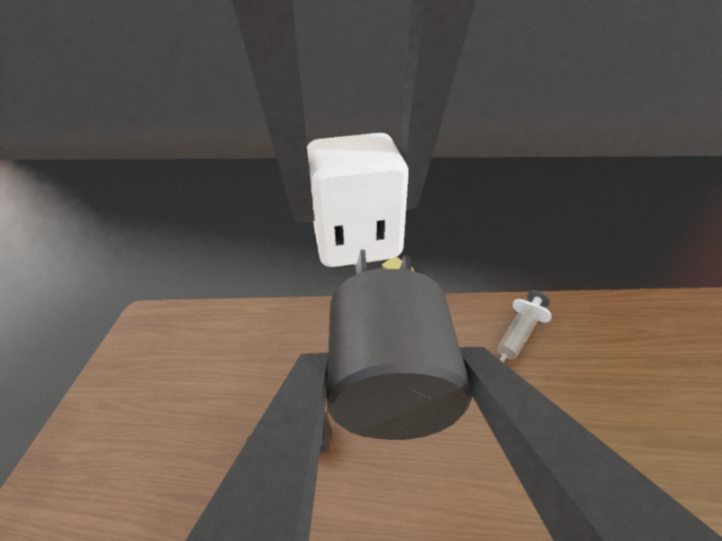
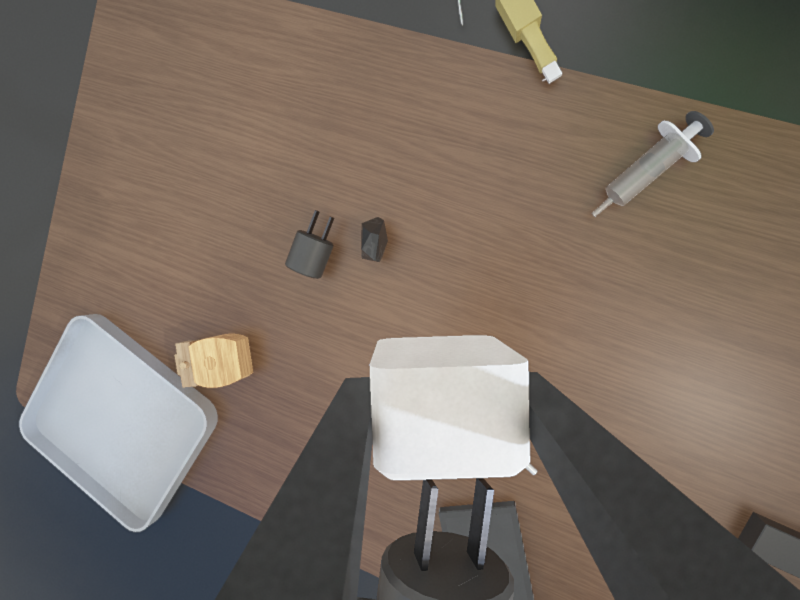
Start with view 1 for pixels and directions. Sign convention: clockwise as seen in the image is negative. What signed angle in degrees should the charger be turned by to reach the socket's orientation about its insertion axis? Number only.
13

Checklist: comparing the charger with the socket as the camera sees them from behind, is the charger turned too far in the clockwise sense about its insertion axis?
Yes

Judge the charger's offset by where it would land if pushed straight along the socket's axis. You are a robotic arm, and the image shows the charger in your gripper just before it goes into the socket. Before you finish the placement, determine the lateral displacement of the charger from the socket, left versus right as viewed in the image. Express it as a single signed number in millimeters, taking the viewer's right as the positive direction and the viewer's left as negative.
+3.6 mm

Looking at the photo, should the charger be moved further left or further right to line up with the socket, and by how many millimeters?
Further left, 3.6 mm

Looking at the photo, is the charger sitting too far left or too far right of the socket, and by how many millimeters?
Too far right, 3.6 mm

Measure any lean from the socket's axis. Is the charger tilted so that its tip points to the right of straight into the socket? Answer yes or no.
yes

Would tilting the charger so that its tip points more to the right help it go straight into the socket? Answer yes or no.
no

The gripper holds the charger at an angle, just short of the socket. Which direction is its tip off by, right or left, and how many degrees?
Right, 8 degrees

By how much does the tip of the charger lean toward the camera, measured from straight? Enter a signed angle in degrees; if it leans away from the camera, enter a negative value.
-4°

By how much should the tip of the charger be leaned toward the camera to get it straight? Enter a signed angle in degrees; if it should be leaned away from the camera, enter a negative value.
4°

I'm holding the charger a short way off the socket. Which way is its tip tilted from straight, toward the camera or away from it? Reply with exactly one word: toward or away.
away

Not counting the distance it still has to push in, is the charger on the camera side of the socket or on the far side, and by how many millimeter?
On the far side, 3.4 mm.

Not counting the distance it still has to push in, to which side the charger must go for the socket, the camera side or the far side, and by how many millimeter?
To the camera side, 3.4 mm.

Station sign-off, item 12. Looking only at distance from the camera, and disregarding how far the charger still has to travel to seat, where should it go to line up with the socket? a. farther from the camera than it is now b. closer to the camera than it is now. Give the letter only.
b

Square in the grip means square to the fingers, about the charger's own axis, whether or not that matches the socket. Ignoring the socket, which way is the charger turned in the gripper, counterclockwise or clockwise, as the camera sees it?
It's turned clockwise in the gripper.

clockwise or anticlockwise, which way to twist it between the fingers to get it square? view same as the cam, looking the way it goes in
anticlockwise
